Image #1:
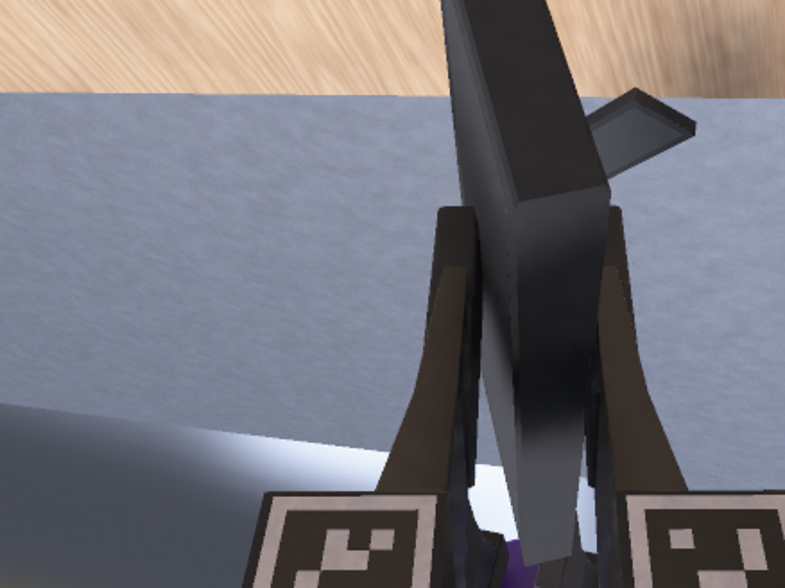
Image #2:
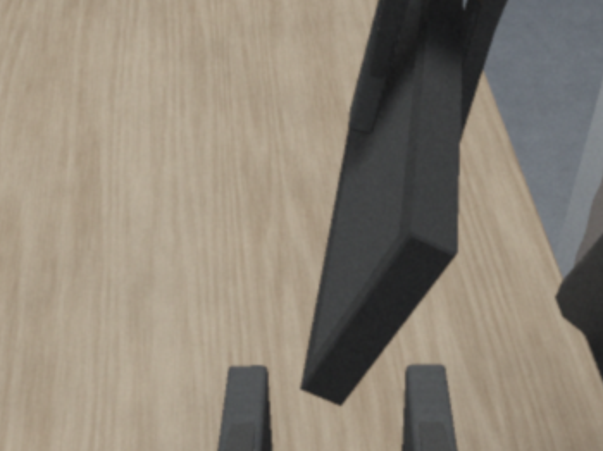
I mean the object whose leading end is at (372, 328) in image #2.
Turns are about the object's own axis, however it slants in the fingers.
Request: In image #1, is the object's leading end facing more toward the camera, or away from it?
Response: Away
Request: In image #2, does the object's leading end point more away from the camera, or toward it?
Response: Toward
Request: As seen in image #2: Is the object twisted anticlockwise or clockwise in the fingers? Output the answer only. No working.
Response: Clockwise
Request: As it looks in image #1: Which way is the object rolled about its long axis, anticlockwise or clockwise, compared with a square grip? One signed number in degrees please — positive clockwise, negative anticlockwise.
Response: -13
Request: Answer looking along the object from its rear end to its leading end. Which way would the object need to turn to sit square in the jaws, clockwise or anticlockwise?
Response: Clockwise
